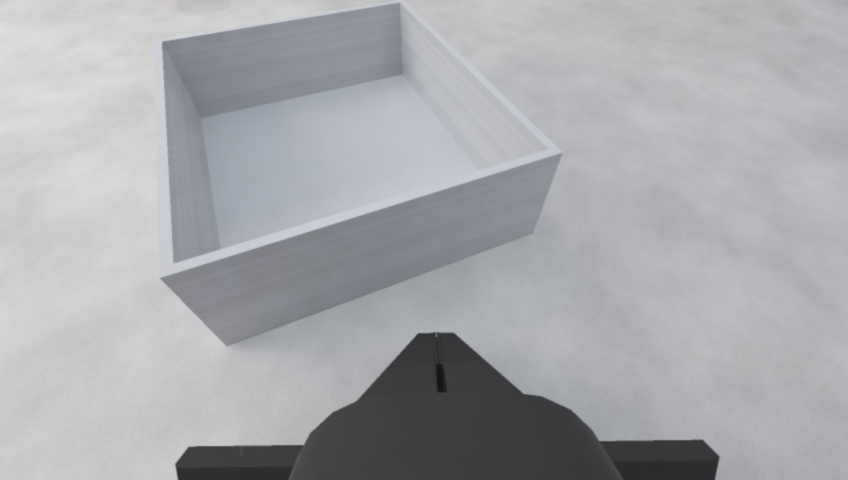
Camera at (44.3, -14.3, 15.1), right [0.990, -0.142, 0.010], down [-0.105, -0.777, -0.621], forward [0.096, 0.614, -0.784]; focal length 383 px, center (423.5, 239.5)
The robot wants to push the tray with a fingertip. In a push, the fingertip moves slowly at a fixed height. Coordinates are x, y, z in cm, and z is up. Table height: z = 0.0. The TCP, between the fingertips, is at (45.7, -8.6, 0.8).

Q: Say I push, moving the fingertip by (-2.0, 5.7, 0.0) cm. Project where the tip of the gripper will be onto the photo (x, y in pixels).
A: (374, 242)

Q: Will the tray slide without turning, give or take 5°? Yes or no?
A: Yes
